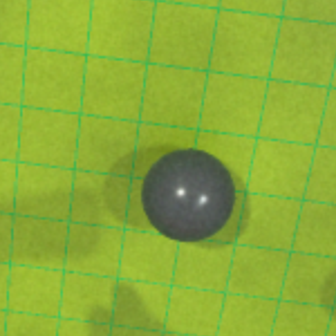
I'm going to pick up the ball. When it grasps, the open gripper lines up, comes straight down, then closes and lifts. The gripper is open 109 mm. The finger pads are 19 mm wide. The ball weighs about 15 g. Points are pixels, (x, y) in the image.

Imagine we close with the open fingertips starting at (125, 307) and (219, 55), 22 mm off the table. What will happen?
It's held firmly, and lifts cleanly.
